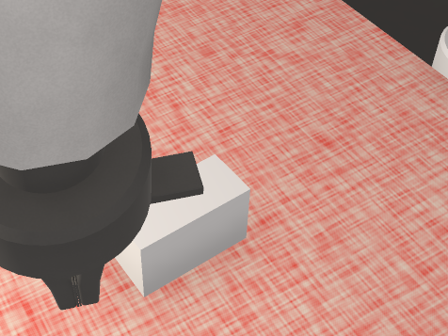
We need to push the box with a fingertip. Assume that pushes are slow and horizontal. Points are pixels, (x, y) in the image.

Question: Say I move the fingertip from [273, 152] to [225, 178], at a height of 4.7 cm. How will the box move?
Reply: It slides along with almost no turn.
